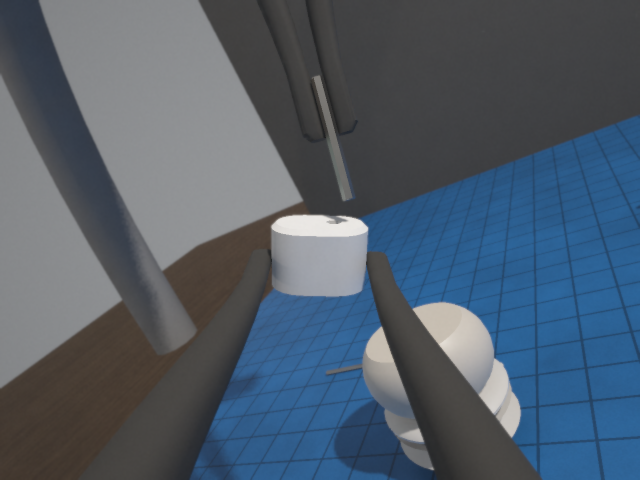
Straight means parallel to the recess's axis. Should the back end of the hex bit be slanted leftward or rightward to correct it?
It should be slanted rightward.
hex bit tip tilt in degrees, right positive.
17
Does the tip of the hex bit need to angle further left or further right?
Further left
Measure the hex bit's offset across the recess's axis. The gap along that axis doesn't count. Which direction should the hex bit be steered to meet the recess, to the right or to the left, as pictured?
It should be steered to the left.
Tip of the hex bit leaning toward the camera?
Yes
